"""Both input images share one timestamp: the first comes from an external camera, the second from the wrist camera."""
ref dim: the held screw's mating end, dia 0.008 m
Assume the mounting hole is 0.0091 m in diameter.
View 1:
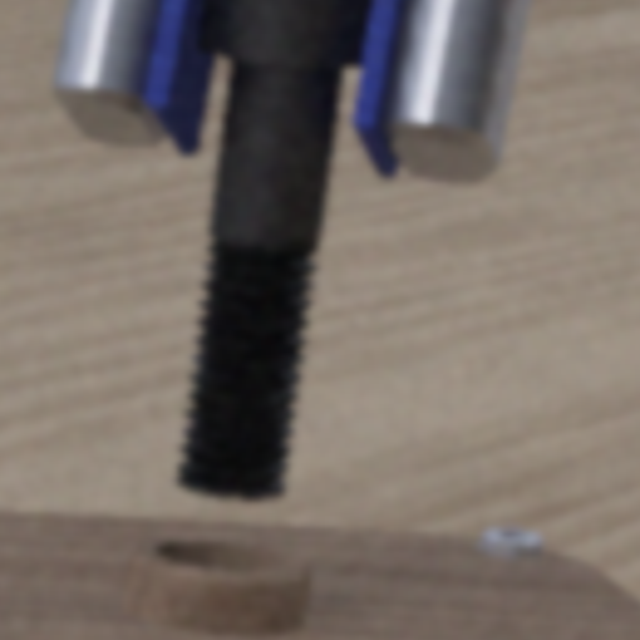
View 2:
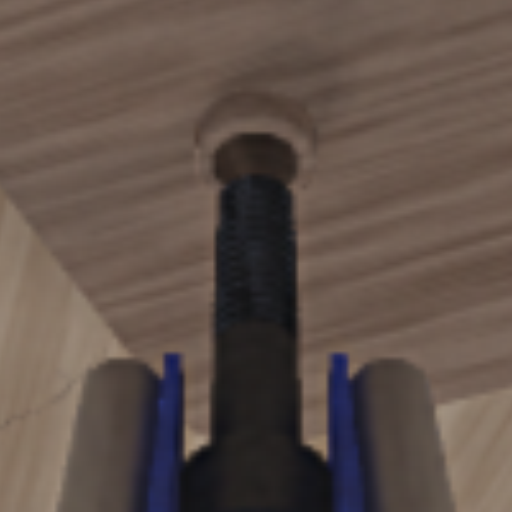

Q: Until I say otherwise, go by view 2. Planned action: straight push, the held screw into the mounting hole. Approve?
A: Yes. It's lined up and straight, so guide it straight in.
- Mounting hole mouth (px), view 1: (221, 555)
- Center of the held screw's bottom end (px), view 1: (230, 489)
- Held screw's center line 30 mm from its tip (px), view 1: (288, 55)
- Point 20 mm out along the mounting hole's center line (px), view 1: (259, 272)
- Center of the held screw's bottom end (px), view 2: (256, 199)
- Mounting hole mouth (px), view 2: (255, 164)
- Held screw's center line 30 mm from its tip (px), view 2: (256, 478)
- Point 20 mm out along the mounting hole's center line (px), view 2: (255, 325)
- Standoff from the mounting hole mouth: 0.48 cm
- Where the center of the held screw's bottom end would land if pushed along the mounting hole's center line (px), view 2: (255, 164)
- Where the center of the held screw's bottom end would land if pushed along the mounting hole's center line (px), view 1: (221, 556)
